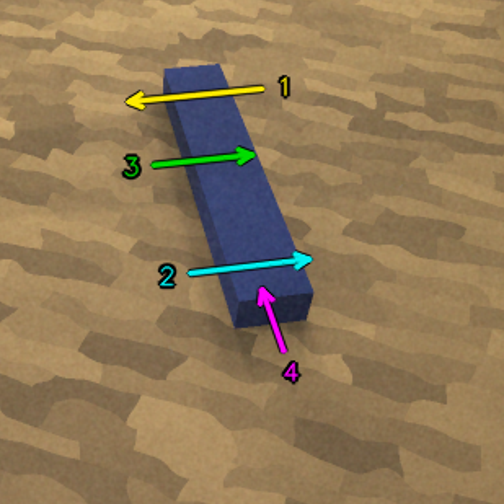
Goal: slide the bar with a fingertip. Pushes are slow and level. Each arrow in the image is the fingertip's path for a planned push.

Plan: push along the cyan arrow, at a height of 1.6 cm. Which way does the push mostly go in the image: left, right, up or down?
right

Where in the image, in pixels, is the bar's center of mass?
(226, 178)

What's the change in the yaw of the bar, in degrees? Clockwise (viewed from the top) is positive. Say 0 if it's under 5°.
-24
